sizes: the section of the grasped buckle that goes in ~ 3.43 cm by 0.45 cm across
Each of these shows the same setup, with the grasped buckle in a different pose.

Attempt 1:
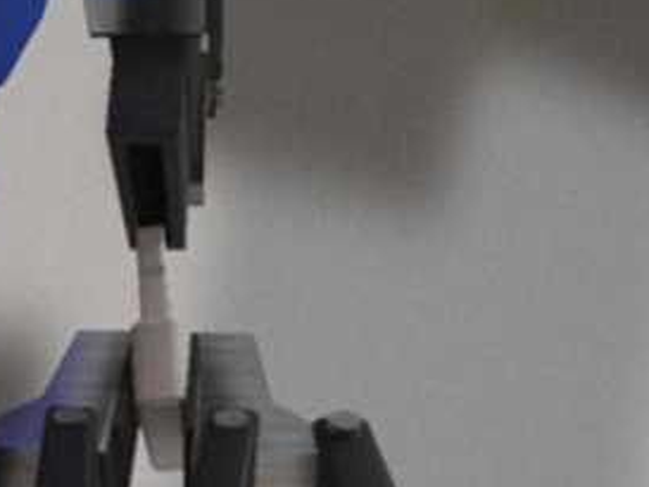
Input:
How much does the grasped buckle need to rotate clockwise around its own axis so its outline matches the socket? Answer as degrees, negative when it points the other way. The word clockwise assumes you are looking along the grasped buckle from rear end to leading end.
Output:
0.0

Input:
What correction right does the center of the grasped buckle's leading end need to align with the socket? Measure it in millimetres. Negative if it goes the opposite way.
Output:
-1.3

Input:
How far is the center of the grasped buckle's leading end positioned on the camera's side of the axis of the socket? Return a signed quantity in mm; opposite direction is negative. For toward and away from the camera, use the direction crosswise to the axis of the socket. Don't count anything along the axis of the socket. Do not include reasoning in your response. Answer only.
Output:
-21.3

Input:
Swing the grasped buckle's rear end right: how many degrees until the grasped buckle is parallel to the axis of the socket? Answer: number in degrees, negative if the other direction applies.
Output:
-5.6
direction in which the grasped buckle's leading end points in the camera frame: [-0.09, -0.92, 0.38]

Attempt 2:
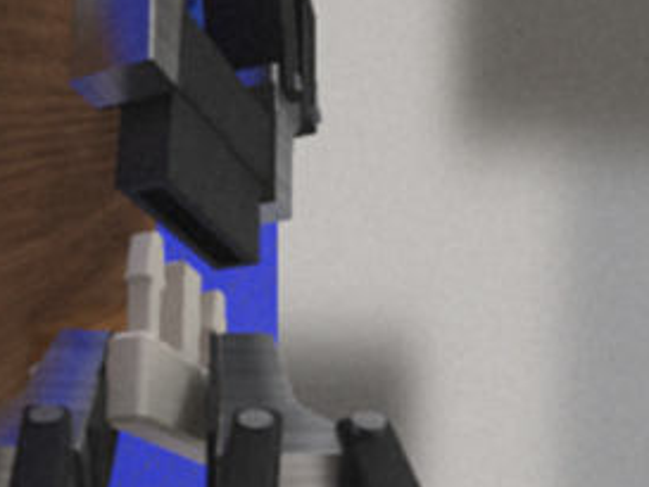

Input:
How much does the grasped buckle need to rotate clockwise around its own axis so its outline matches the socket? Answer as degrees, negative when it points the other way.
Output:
-3.1

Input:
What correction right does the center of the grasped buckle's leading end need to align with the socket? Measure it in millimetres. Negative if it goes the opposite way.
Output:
2.0

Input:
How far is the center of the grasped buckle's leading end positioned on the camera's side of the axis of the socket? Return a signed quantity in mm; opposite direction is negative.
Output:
3.8

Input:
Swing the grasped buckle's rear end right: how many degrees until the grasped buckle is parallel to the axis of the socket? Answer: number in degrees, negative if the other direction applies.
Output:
0.0
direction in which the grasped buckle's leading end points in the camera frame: [0.01, -0.96, 0.29]

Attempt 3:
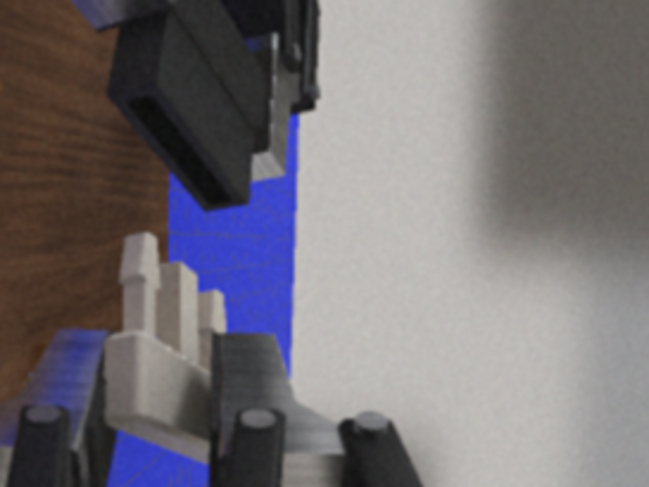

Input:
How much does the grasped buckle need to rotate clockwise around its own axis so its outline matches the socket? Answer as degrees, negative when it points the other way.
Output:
-1.3

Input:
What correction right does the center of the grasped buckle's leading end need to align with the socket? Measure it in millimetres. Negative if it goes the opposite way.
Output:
-1.4

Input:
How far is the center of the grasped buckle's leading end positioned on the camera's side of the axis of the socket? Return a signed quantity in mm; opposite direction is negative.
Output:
-2.3

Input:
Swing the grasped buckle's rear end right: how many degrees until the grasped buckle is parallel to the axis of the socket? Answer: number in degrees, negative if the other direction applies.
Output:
-5.3
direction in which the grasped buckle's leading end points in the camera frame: [-0.02, -0.95, 0.31]

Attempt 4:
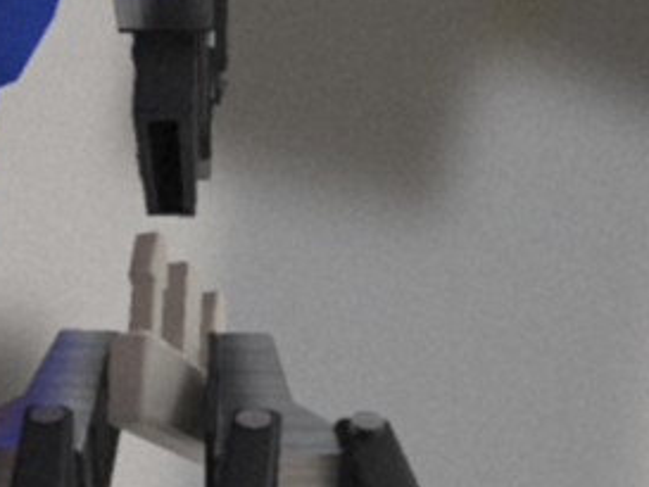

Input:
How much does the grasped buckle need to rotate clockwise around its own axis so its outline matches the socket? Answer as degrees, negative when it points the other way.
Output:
21.0

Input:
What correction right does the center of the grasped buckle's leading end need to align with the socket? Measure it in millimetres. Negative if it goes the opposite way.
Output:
-3.7

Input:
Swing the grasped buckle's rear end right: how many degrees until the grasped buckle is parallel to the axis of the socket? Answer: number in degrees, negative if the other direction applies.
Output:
1.2
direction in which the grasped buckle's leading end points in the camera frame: [0.03, -0.96, 0.29]

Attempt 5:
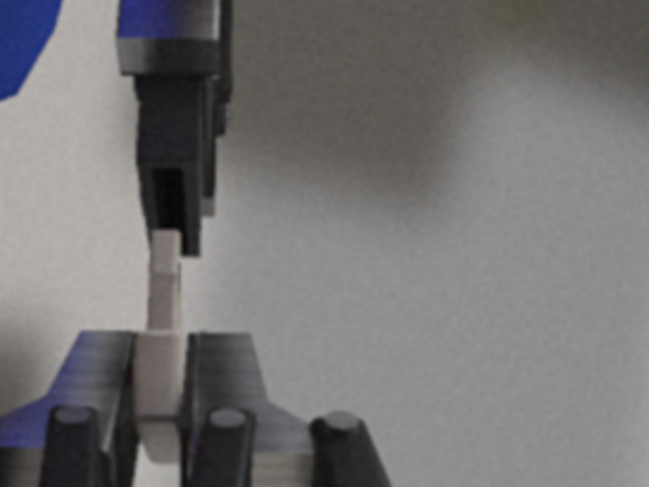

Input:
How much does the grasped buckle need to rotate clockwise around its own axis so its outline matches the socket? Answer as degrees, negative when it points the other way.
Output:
0.0

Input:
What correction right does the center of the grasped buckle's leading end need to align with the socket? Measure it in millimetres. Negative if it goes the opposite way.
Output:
0.0

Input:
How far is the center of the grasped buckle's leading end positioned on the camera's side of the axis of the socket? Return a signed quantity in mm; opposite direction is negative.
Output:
0.0

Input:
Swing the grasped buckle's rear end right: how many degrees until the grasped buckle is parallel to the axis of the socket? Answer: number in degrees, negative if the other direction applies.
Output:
0.0
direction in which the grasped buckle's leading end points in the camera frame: [0.01, -0.96, 0.29]

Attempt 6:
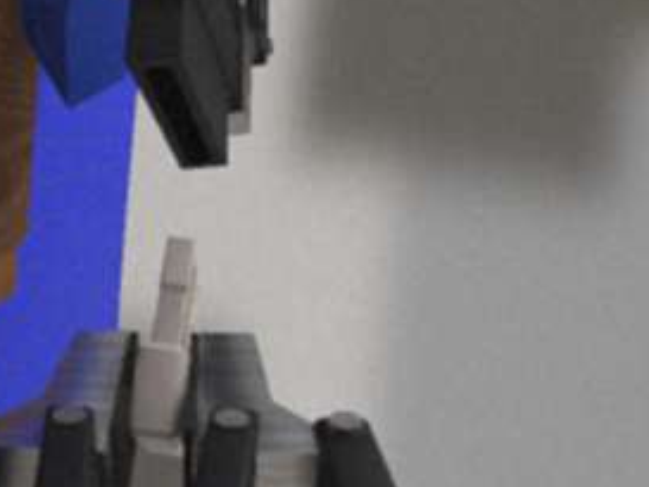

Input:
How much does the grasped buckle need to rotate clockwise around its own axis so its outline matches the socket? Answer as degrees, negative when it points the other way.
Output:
-12.6

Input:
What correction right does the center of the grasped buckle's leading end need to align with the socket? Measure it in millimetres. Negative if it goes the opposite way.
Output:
-1.9

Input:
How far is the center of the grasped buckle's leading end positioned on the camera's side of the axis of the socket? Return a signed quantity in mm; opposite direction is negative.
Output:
2.4

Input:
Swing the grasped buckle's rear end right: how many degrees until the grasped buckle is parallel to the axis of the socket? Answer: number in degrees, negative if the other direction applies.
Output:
6.4
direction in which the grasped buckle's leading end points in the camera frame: [0.13, -0.97, 0.19]

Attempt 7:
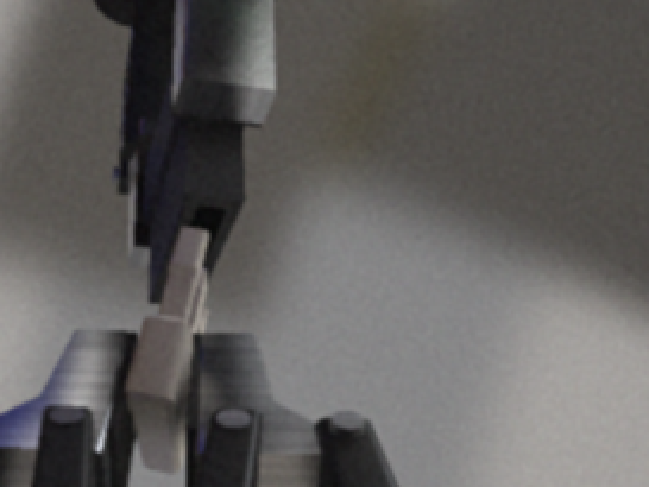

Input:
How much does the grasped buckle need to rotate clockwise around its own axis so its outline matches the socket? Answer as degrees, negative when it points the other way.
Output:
12.4

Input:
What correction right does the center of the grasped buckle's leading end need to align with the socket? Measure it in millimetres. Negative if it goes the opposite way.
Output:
-0.7

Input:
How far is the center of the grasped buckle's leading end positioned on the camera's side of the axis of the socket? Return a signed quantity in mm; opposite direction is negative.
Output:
4.7

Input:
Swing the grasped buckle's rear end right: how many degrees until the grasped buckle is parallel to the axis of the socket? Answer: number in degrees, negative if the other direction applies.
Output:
12.3
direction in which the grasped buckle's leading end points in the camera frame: [0.20, -0.89, 0.40]

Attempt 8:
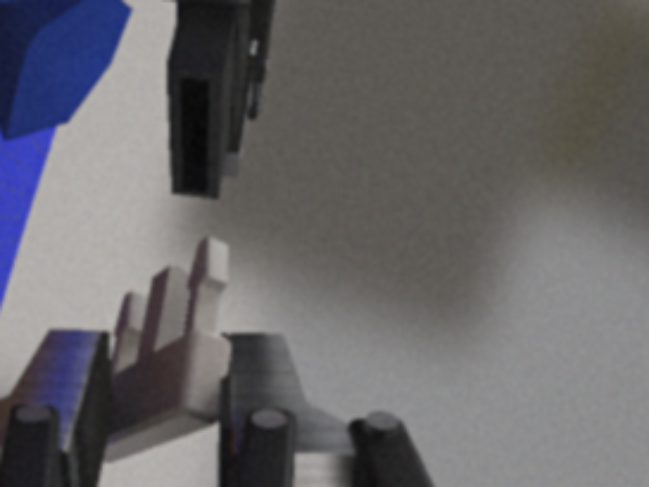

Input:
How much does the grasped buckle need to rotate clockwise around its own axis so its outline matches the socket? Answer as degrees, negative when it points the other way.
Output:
-31.6

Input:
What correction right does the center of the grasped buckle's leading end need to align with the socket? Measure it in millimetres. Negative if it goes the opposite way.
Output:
-0.5

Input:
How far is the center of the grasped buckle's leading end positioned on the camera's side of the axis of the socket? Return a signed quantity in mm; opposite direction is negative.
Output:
-2.3

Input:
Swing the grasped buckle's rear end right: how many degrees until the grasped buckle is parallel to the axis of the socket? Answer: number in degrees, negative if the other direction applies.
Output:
0.2
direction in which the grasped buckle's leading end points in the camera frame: [0.13, -0.91, 0.40]
